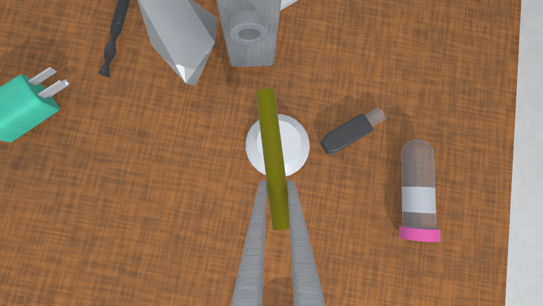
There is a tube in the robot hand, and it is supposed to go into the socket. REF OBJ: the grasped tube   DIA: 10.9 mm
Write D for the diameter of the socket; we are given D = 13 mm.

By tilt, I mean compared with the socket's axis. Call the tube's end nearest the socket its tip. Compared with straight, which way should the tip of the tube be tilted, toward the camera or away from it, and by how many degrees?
Away from the camera, 1.6°
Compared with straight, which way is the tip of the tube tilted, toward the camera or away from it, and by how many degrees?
Toward the camera, 1.6°
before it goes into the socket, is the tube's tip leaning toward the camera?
yes
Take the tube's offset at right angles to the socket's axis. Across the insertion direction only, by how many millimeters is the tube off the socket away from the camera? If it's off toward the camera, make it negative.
-5.3 mm
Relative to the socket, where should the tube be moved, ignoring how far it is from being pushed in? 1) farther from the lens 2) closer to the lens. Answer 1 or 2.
1
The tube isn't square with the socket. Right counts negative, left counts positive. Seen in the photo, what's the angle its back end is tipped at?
-3.9°
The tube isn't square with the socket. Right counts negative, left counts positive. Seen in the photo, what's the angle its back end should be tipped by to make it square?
3.9°
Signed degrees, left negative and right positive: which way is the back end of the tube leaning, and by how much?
+3.9°
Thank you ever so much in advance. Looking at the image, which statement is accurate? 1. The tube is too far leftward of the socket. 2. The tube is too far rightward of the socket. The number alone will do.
2
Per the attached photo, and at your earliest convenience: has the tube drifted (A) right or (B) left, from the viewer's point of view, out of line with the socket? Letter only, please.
A
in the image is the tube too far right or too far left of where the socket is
too far right
